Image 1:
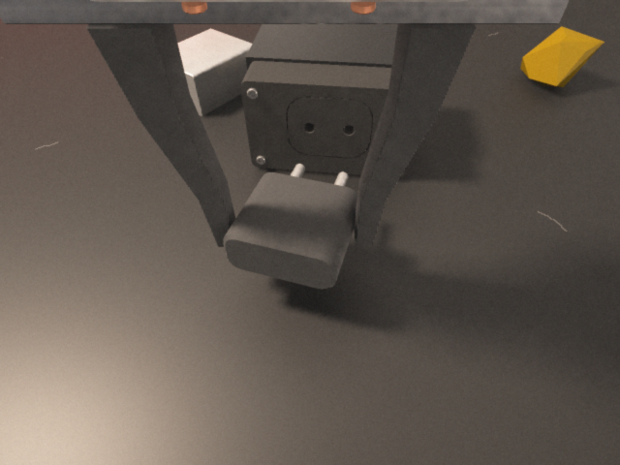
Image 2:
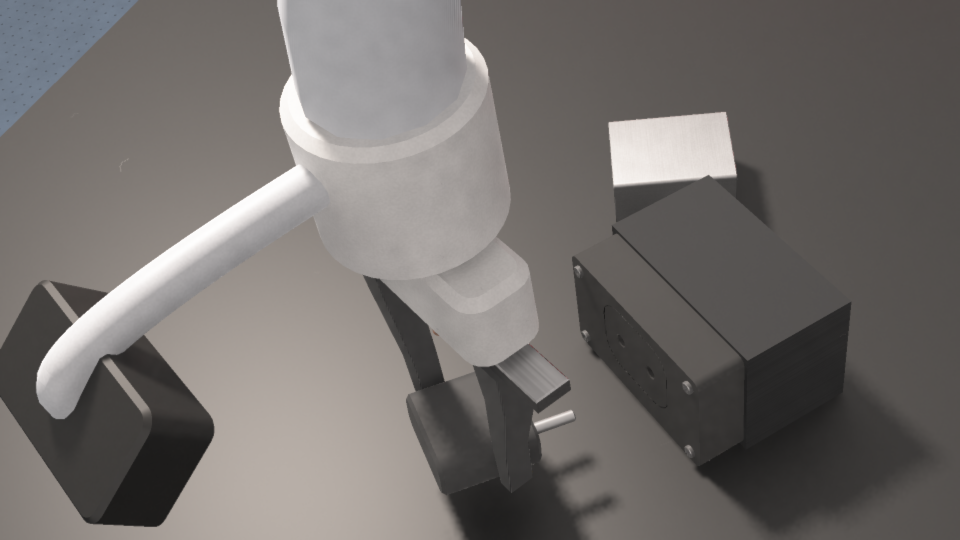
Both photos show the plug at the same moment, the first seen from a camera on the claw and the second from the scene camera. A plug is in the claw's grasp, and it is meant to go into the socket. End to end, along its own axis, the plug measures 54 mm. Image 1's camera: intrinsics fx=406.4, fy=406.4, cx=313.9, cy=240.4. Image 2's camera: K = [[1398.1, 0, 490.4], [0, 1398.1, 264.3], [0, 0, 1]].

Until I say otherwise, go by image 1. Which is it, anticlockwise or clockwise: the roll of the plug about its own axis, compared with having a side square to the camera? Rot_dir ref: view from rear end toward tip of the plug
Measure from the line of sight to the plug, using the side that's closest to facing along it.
anticlockwise
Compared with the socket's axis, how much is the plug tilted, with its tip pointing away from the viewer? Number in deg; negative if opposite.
+1
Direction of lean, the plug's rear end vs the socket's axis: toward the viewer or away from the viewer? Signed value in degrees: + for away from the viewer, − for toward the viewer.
-1
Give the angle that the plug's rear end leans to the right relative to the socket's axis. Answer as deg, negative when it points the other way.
-10
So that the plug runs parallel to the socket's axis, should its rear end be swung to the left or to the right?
right
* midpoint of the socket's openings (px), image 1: (328, 129)
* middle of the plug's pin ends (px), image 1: (321, 171)
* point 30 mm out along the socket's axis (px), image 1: (322, 169)
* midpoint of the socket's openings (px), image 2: (635, 356)
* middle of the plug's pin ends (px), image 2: (563, 396)
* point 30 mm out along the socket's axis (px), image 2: (567, 394)
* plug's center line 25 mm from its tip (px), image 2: (500, 418)
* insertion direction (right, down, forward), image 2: [0.85, -0.44, 0.28]
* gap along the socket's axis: 31.5 mm
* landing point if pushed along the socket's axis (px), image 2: (635, 356)
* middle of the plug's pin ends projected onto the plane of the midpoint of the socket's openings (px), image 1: (329, 129)
